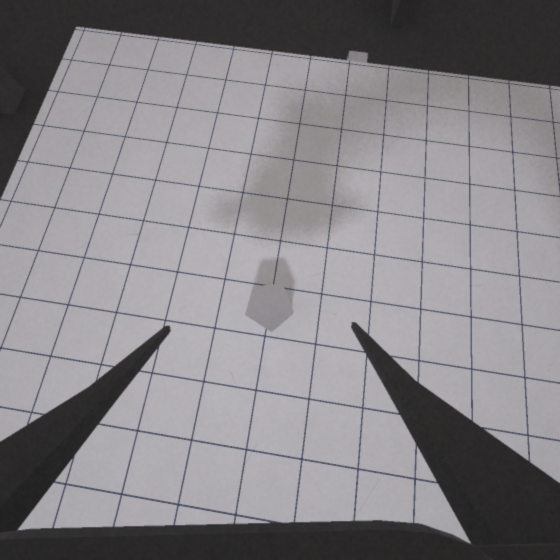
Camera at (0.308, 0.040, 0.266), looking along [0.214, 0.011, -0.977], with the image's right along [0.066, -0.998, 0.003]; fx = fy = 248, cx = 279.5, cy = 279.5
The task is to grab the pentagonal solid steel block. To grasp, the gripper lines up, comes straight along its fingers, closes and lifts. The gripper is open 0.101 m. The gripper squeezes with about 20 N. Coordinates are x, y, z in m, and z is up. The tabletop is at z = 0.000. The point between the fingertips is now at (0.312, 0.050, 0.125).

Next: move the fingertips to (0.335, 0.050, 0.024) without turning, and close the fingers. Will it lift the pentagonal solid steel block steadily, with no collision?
Yes
